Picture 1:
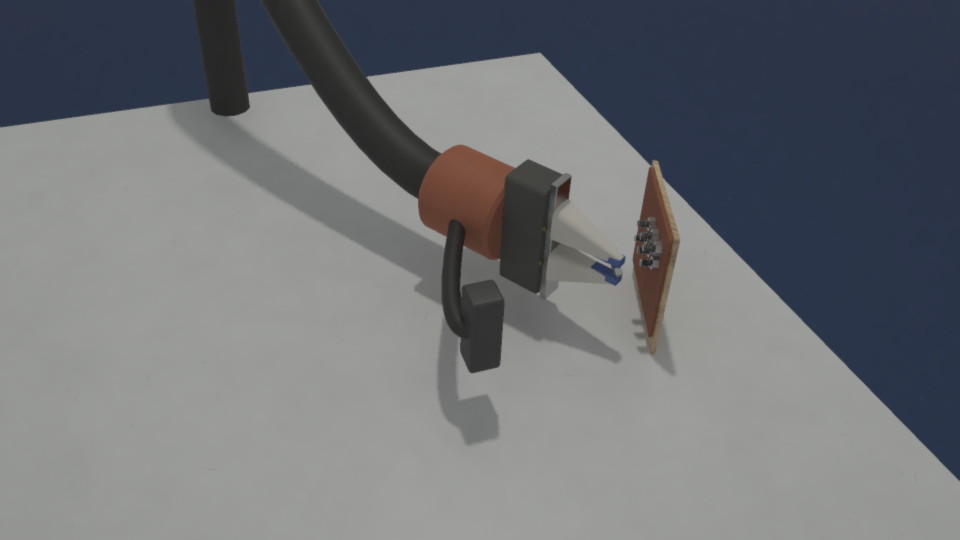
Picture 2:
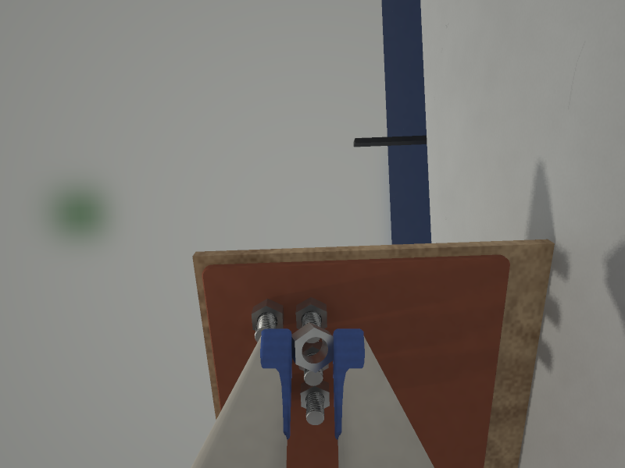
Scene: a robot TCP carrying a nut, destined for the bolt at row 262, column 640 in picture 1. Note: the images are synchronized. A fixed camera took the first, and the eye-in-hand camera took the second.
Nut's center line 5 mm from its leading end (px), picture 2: [314, 350]
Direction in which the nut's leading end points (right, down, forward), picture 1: [0.94, -0.33, 0.04]
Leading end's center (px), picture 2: [309, 343]
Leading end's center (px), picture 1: [620, 268]
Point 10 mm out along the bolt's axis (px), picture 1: [626, 262]

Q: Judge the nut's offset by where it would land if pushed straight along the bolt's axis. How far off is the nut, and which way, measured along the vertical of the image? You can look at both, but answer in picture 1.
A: 5.0 mm toward the bottom

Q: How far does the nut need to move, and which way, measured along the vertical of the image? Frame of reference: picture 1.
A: 5.0 mm toward the top
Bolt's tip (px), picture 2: [311, 335]
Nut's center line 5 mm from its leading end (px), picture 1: [613, 270]
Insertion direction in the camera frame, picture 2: [0.00, -0.33, 0.94]
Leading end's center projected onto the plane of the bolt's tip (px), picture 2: [310, 310]
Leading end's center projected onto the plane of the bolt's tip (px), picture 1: [641, 269]

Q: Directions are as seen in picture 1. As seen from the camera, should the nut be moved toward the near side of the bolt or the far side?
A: far

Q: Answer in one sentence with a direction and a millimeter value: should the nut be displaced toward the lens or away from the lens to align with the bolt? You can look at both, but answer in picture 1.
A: It should be displaced 6.5 mm away from the lens.

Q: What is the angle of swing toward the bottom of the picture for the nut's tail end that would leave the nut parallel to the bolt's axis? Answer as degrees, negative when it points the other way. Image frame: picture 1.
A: -21.0

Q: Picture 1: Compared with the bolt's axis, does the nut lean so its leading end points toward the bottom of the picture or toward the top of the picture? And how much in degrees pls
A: 21.0° up

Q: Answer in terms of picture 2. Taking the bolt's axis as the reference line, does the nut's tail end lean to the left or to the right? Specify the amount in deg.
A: 14.5° right

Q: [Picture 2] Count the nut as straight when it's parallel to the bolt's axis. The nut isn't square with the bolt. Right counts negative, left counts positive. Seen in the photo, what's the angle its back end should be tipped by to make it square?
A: 14.5°
